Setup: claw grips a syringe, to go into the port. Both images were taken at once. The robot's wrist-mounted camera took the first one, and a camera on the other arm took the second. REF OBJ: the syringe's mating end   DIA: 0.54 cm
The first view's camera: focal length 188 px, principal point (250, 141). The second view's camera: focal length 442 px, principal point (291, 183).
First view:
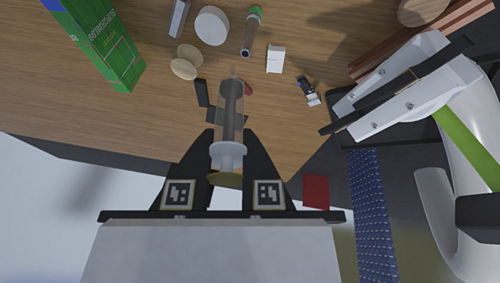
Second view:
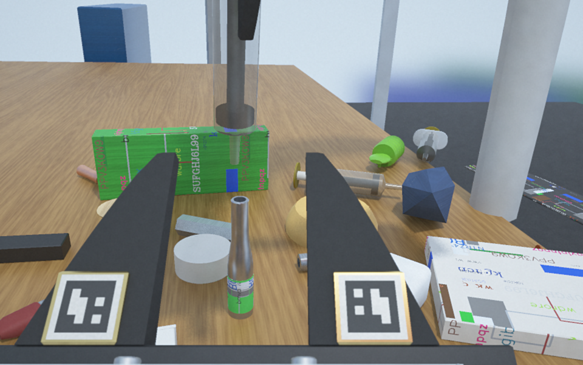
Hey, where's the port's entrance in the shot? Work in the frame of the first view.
(245, 54)
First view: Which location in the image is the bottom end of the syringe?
(232, 67)
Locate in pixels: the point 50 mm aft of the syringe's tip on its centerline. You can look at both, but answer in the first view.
(230, 114)
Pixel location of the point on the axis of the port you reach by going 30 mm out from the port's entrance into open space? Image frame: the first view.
(239, 77)
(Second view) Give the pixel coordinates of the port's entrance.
(239, 199)
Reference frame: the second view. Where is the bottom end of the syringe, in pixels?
(234, 162)
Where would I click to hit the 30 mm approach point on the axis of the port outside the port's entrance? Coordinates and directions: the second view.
(239, 142)
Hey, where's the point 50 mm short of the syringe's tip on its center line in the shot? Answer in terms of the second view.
(235, 65)
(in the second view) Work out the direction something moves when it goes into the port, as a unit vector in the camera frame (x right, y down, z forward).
[-0.04, 0.92, 0.38]
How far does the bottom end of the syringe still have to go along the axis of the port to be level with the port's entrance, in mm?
16.9 mm
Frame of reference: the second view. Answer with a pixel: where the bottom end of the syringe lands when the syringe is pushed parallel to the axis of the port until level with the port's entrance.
(234, 193)
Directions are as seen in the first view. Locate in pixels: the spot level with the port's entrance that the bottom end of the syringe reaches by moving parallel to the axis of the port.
(236, 54)
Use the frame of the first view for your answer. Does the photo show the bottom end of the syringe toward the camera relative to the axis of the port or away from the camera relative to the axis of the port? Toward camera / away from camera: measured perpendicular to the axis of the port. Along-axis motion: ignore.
Away
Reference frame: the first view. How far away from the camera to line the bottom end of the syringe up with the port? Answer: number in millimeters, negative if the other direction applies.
-3.5
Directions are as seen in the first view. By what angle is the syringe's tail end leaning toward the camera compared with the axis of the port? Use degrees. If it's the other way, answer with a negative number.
+2
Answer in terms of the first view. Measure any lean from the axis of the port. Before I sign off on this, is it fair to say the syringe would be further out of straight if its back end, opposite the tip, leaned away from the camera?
No
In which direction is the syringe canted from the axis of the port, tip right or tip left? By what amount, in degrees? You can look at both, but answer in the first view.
Left, 9 degrees
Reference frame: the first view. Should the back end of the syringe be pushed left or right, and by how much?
Left, 9°
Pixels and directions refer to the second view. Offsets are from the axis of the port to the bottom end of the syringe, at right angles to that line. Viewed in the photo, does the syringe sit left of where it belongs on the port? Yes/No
Yes
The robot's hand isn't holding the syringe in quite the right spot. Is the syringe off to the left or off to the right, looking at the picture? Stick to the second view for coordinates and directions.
It's off to the left.
